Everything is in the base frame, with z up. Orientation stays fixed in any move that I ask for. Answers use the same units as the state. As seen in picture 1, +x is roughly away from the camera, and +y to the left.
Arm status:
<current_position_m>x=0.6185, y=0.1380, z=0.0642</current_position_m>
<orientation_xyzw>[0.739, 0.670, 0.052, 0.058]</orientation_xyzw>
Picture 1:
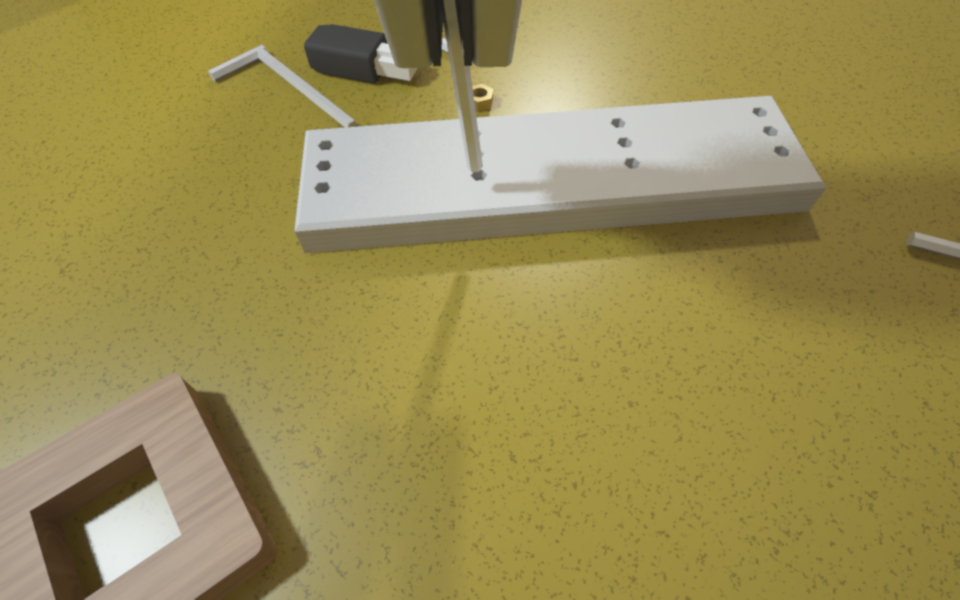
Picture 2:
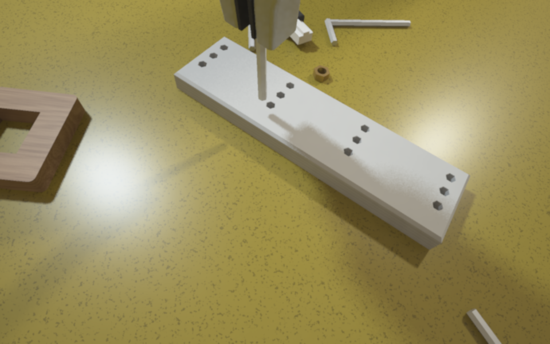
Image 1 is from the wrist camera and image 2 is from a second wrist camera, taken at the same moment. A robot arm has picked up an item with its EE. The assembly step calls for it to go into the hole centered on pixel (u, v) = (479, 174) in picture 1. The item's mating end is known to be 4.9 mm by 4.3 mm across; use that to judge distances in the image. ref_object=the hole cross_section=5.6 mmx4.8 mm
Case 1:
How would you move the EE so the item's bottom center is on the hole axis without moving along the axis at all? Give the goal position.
x=0.6249, y=0.1363, z=0.0642
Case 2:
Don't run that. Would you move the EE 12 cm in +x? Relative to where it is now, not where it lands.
x=0.1200, y=0.0000, z=0.0000
